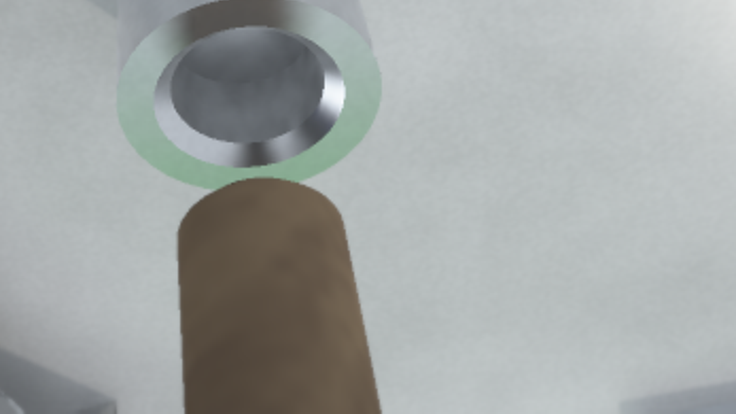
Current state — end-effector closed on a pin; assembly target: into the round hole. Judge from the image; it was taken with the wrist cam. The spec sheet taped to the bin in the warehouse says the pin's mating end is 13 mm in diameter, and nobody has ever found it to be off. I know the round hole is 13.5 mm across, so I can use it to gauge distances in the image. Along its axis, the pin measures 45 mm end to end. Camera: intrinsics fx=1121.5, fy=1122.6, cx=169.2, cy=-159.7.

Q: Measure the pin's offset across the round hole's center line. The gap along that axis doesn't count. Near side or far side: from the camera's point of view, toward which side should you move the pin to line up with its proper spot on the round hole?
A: Near side
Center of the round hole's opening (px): (249, 100)
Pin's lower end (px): (258, 220)
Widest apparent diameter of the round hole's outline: 156 px
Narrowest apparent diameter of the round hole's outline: 114 px
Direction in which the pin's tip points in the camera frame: [-0.03, -0.52, 0.85]
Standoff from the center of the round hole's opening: 11 mm
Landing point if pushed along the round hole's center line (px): (246, 121)
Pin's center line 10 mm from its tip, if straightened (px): (272, 334)
